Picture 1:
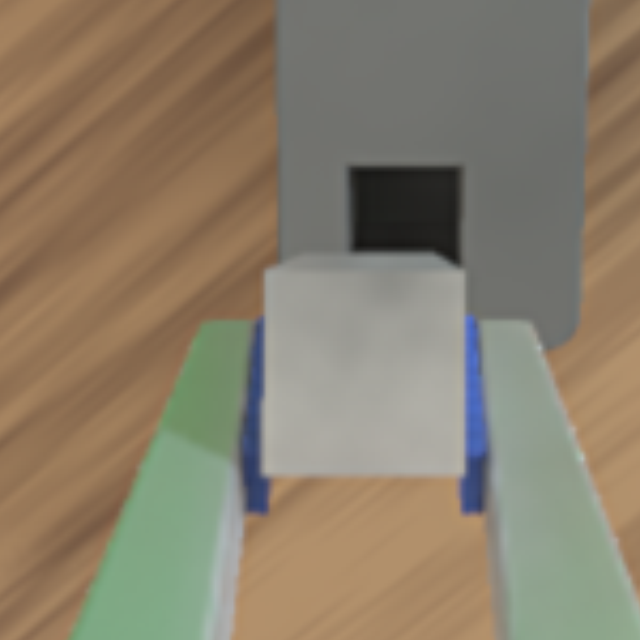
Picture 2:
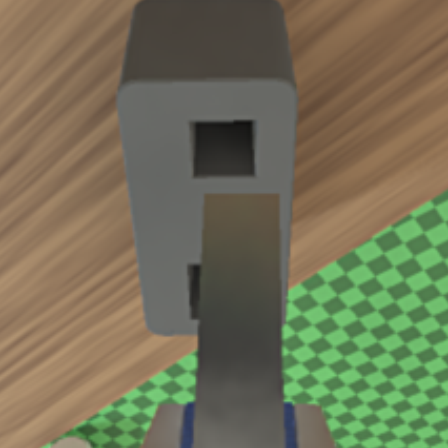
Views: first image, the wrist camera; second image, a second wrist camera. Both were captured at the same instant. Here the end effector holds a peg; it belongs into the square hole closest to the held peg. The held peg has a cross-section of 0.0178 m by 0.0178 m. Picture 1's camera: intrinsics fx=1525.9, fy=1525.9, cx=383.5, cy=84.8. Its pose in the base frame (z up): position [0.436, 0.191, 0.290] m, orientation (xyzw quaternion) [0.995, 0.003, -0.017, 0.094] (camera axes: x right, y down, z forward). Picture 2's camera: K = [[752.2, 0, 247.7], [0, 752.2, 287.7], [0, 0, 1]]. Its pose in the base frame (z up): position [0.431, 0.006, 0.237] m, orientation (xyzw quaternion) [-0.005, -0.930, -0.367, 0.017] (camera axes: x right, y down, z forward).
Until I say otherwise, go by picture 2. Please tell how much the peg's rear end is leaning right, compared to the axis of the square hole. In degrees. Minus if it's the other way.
-2

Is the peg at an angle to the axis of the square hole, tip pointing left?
No

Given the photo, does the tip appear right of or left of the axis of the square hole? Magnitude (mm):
Right, 4 mm

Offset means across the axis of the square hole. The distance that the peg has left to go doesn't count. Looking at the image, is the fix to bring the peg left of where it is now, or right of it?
The fix is to bring it left.

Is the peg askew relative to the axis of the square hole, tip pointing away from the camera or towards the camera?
Towards

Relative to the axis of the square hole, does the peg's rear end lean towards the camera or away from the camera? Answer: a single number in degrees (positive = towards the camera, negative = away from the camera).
-16

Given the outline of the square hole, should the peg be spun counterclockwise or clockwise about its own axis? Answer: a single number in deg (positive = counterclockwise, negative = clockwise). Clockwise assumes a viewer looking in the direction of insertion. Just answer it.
0

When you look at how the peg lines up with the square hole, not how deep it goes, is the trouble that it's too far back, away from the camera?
No

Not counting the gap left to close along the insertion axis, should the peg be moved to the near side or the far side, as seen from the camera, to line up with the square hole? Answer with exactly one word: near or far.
far
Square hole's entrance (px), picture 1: (403, 222)
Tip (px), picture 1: (368, 318)
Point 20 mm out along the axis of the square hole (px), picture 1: (400, 259)
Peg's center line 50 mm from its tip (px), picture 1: (366, 348)
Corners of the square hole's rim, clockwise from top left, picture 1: (346, 166), (461, 167), (460, 277), (347, 276)
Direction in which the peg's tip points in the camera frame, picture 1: [0.00, 0.09, 1.00]
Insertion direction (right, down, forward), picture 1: [0.03, -0.19, 0.98]
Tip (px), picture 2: (241, 216)
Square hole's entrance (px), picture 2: (224, 149)
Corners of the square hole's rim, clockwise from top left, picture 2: (190, 121), (256, 120), (255, 176), (193, 177)
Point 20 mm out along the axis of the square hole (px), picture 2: (225, 191)
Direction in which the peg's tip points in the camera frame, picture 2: [0.00, -0.86, 0.52]
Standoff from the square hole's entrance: 36 mm
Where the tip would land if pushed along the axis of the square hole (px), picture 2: (238, 138)
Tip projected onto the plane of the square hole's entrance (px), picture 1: (378, 243)
